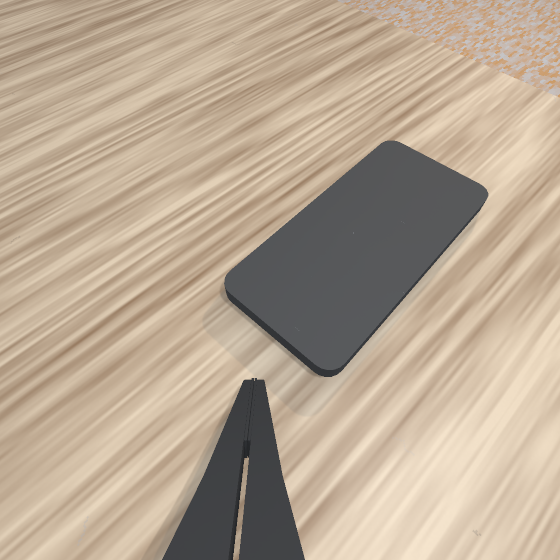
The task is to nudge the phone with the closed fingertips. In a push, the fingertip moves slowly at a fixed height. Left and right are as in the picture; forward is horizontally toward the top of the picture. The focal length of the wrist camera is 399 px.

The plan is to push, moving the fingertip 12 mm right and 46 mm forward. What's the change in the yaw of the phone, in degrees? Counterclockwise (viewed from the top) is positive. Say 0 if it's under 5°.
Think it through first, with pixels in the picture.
The push goes from (254, 385) to (282, 289).
In the picture, it goes mostly up.
The center of mass is at (364, 238).
The push's line passes left of the center of mass.
Pushing up, left of the center of mass, turns it clockwise.
Answer: -8
